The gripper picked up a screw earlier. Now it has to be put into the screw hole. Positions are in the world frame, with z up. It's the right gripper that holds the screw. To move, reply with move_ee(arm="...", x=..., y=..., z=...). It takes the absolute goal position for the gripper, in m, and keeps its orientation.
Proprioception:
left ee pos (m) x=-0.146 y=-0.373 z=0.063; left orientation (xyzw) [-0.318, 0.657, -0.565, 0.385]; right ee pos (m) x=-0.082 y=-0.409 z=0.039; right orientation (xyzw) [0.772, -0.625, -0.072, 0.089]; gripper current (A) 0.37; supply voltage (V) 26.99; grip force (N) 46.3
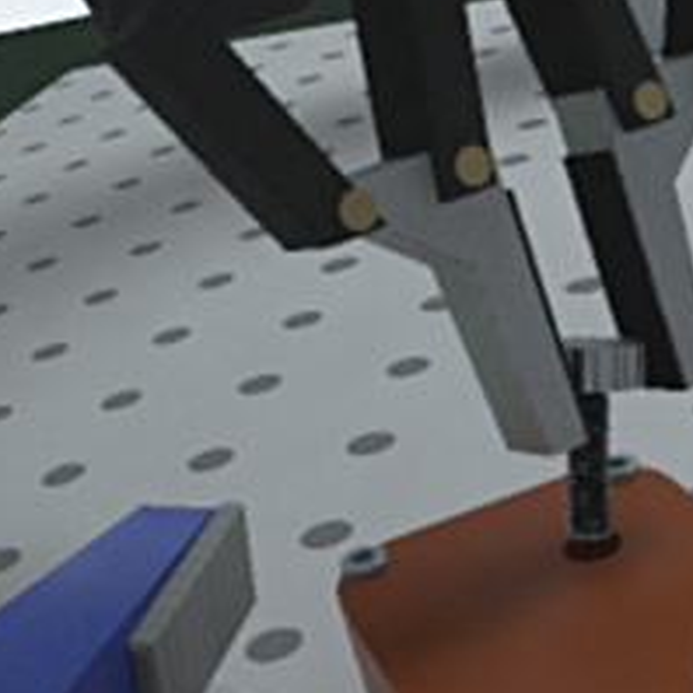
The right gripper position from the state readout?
x=-0.082 y=-0.409 z=0.039
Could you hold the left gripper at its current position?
move_ee(arm="left", x=-0.146, y=-0.373, z=0.063)
